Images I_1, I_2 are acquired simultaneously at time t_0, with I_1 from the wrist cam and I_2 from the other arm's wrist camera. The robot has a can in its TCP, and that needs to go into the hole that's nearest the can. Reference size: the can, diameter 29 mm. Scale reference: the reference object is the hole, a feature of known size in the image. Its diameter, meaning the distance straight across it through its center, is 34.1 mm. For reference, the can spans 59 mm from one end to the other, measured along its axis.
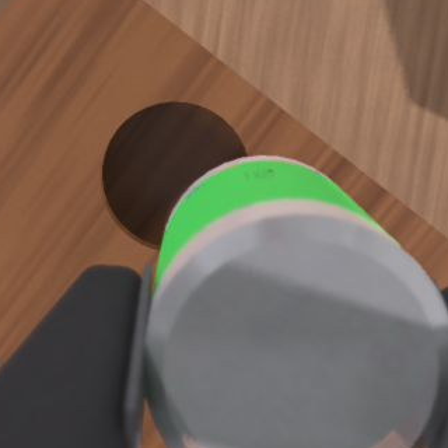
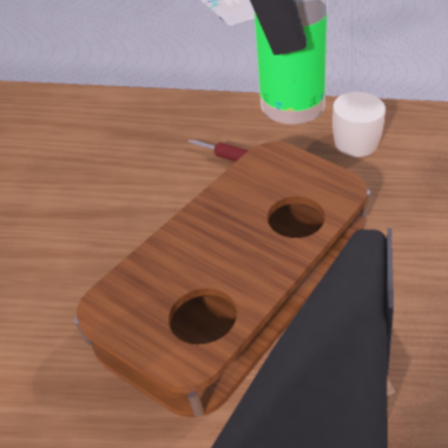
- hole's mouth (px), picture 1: (175, 178)
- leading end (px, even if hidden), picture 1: (261, 254)
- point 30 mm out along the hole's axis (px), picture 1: (171, 195)
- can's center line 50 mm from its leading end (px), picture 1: (291, 348)
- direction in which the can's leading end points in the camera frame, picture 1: [0.05, -0.23, 0.97]
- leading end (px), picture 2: (293, 107)
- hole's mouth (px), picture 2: (296, 216)
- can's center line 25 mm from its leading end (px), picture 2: (291, 58)
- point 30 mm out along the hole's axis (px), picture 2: (295, 178)
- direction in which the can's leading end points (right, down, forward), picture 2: [-0.05, 0.65, 0.76]
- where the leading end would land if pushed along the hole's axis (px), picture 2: (295, 234)
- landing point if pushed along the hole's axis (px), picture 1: (238, 182)
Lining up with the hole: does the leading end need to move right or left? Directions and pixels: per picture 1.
left
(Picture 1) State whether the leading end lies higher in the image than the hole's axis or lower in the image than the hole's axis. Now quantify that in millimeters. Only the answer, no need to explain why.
lower, 0.8 mm
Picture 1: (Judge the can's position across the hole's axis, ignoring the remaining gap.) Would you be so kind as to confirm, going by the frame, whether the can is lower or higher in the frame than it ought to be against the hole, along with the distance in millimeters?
Lower, 0.8 mm
